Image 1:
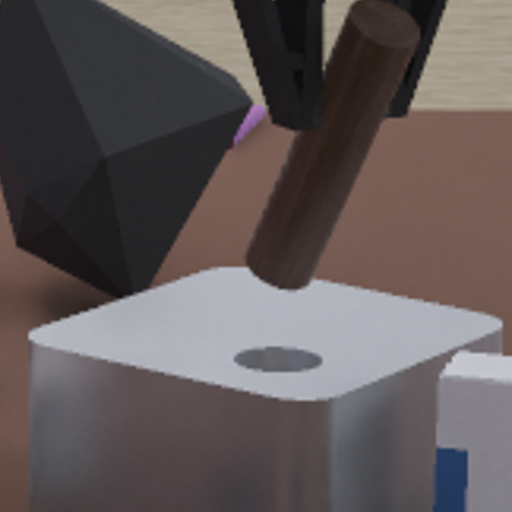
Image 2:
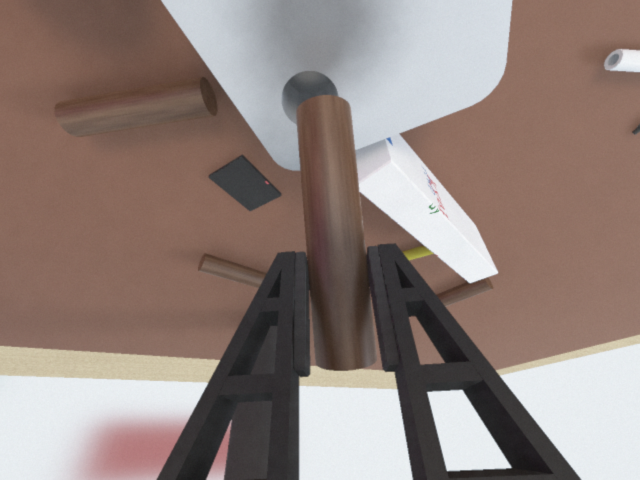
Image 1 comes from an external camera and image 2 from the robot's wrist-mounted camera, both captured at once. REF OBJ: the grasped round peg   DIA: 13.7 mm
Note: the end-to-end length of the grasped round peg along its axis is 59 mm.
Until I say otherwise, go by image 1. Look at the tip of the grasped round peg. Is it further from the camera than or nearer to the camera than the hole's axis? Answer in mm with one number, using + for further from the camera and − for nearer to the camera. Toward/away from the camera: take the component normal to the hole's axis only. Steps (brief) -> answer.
Image 1: leading end at [278, 265], hole at [278, 359]
Image 2: leading end at [323, 112], hole at [310, 101]
Let g be the gap along the axis, d the offset away from image 1's camera, and s the offset to the right in image 1
s ≈ -0.3 mm
In image 1 it looks 17.8 mm out along the axis: 0.96 g + 0.28 d = 17.8
In image 2 it looks 2.5 mm out along the axis: 0.45 g - 0.75 d + 0.48 s = 2.5
Solving: g = 16.7 mm, d = 6.5 mm
Final answer: 6.5

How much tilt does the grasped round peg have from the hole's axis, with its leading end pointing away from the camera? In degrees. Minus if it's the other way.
24

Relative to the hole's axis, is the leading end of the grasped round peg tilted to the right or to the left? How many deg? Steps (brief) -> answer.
Leading end at [278, 265]
50 mm back along its center line: [367, 61]
If it were straight, that would be at [284, 1]
The difference has a component of 84.1 px to the right
At about 5.45 px/mm, that's 84.1 / 5.45 = 15.4 mm
Its back end leans asin(15.4 / 50) = 18° that way, so its leading end points to the left
Final answer: Left, 18°

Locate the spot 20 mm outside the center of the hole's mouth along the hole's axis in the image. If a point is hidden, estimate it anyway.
[280, 257]

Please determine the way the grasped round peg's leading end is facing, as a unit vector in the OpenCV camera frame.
[-0.37, 0.65, 0.66]

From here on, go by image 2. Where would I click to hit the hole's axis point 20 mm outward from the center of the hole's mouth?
[311, 141]

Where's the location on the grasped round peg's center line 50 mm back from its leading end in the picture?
[342, 319]

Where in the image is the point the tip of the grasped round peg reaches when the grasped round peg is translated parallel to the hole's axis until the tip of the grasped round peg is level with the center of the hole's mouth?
[320, 81]

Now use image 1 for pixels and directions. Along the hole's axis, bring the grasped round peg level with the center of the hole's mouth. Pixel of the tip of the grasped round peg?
[276, 350]

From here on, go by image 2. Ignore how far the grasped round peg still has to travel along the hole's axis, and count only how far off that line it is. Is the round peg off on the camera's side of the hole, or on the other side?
the camera's side

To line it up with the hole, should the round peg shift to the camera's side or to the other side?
the other side
